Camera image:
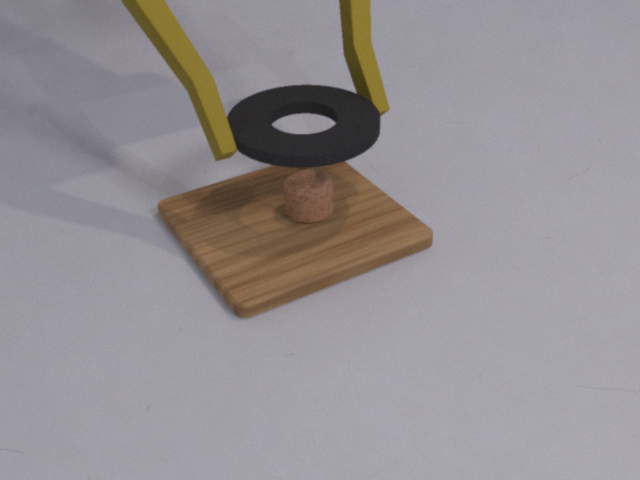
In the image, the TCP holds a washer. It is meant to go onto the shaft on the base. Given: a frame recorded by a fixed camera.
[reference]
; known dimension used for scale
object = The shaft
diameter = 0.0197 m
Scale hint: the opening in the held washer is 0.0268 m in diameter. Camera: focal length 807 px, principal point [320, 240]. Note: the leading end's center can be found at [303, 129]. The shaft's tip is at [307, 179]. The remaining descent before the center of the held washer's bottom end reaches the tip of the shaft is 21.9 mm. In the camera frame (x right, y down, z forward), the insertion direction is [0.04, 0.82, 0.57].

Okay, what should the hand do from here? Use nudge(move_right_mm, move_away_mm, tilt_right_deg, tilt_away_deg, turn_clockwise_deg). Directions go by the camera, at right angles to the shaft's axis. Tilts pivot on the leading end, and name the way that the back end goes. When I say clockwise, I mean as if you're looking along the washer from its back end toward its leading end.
nudge(0.5, -1.0, -1, 1, 0)
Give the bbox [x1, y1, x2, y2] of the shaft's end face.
[288, 169, 327, 189]
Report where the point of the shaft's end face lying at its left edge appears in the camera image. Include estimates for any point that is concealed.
[288, 180]
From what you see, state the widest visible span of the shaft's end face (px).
39 px
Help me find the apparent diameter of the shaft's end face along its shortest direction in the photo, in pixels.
20 px
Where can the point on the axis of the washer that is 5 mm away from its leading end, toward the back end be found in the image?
[303, 117]
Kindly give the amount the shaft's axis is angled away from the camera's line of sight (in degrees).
59.7°
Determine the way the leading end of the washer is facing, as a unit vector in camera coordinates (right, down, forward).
[0.01, 0.81, 0.58]
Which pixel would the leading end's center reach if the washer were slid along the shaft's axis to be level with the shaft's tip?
[306, 178]
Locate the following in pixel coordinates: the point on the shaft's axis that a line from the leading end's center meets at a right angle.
[305, 130]
